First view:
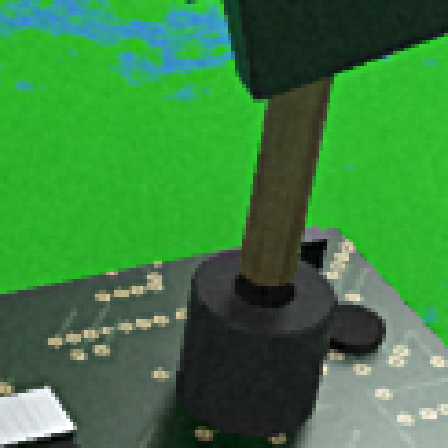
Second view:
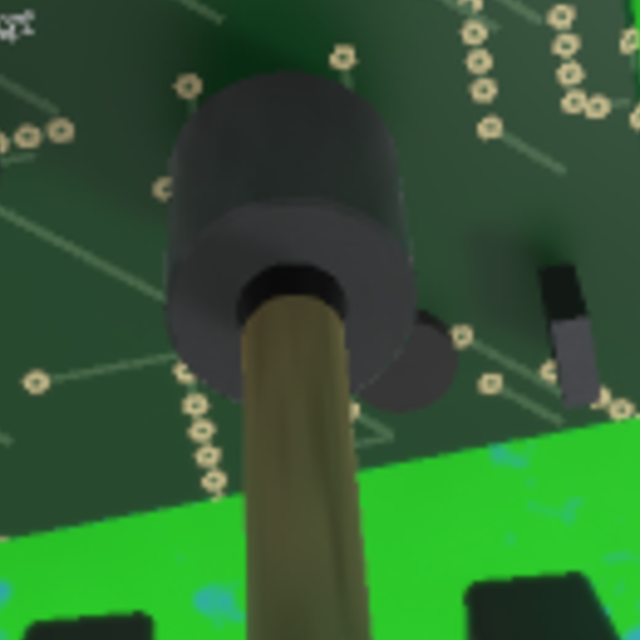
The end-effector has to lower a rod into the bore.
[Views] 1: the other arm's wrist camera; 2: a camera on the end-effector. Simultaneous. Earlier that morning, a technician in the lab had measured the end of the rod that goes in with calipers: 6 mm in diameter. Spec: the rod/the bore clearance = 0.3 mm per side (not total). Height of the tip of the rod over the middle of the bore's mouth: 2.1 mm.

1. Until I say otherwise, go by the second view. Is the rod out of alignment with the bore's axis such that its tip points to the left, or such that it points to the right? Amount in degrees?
0°
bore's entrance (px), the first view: (264, 289)
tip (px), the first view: (266, 273)
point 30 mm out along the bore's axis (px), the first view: (308, 50)
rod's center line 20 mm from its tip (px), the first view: (295, 117)
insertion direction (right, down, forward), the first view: [0.01, 0.81, 0.59]
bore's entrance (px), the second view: (291, 309)
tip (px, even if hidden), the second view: (292, 330)
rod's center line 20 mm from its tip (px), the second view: (307, 595)
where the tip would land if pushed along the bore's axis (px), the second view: (291, 308)
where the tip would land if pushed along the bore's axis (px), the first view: (263, 289)
